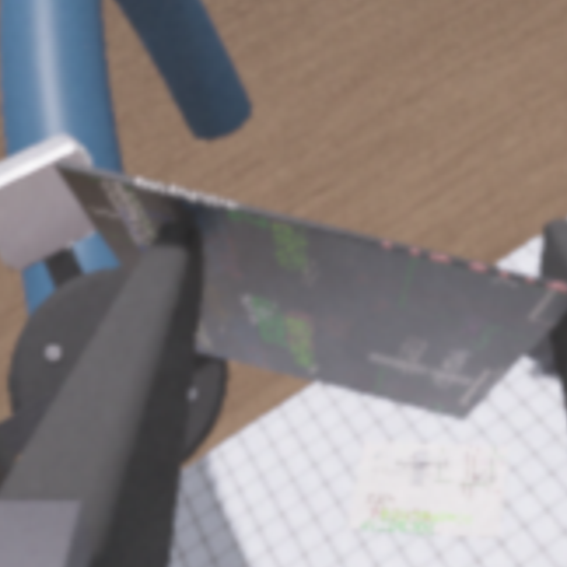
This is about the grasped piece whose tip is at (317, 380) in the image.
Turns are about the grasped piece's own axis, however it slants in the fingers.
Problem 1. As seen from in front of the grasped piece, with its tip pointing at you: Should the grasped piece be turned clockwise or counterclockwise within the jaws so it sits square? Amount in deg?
clockwise, 14°
